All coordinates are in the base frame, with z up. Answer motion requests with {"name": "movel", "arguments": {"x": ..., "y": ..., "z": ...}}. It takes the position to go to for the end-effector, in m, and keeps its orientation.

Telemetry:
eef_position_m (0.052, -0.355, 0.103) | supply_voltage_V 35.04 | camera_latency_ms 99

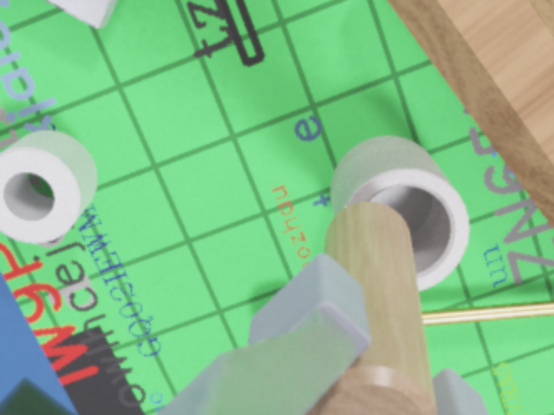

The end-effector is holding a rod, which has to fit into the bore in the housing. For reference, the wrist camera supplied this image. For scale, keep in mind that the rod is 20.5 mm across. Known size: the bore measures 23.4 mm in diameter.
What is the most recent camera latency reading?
99 ms
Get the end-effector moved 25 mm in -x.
{"name": "movel", "arguments": {"x": 0.027, "y": -0.355, "z": 0.103}}
